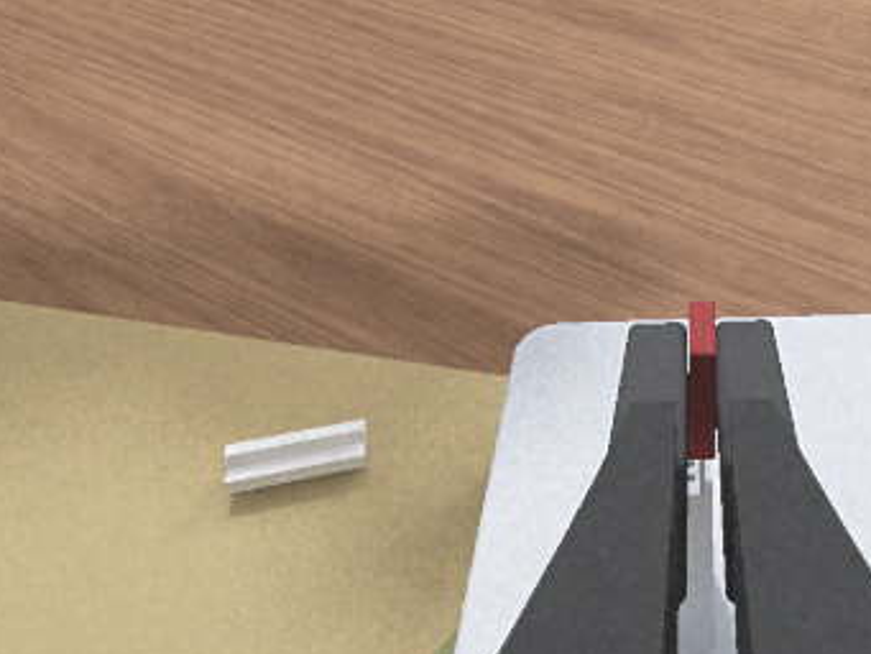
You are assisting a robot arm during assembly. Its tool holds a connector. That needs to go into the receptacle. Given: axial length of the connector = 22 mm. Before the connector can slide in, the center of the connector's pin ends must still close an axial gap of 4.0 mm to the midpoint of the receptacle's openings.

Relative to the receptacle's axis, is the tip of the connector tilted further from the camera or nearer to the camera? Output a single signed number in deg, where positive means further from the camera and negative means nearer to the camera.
-4.2
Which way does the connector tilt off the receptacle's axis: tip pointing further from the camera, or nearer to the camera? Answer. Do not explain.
Nearer
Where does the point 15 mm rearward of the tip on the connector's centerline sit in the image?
(701, 375)
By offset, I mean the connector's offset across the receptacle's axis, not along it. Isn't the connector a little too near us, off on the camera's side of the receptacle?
Yes
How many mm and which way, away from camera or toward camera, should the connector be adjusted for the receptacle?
6.8 mm away from the camera.
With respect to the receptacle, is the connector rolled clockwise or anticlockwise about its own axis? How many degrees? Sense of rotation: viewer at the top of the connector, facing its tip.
0.0 degrees
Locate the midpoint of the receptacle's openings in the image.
(691, 455)
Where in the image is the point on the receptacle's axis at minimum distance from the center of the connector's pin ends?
(690, 433)
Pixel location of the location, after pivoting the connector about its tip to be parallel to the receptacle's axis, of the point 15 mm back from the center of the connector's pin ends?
(700, 381)
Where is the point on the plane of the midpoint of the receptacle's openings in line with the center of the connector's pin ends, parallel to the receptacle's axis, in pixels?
(702, 494)
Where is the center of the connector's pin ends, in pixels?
(701, 471)
